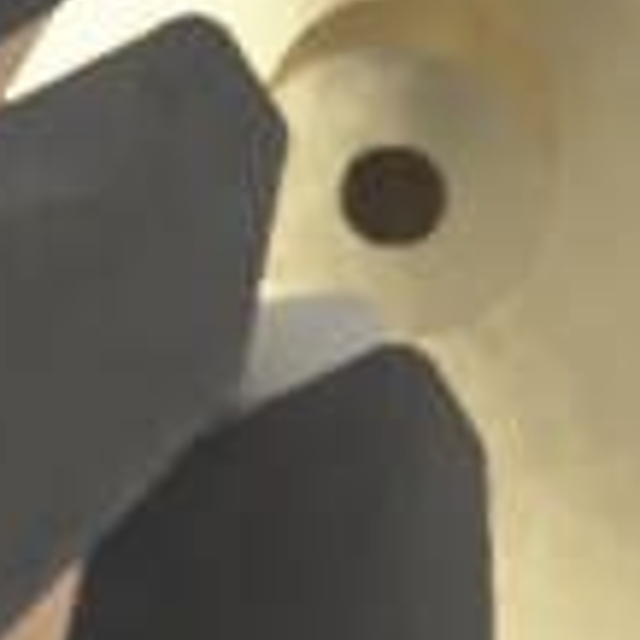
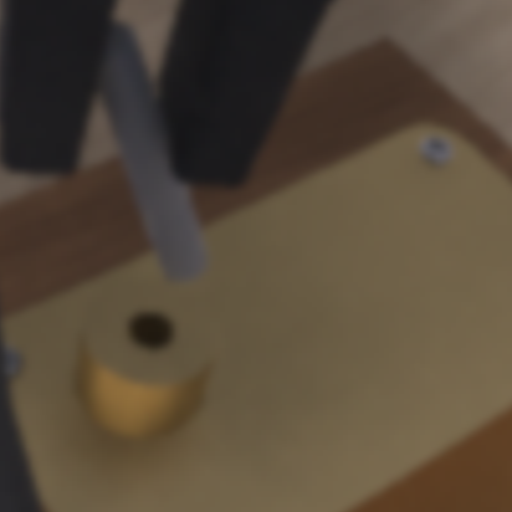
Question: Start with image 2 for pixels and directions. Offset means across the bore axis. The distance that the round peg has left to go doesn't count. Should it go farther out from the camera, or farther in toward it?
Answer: Farther out from the camera, 2 mm.
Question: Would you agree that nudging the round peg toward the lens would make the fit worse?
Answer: Yes
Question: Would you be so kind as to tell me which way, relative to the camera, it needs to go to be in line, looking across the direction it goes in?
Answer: Away from the camera
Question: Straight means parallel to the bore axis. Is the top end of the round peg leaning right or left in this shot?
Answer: Left.
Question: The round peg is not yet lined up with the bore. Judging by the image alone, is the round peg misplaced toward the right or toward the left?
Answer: Toward the right
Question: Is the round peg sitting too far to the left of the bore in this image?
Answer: No
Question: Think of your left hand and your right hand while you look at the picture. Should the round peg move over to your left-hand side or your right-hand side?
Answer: It should move over to the left-hand side.
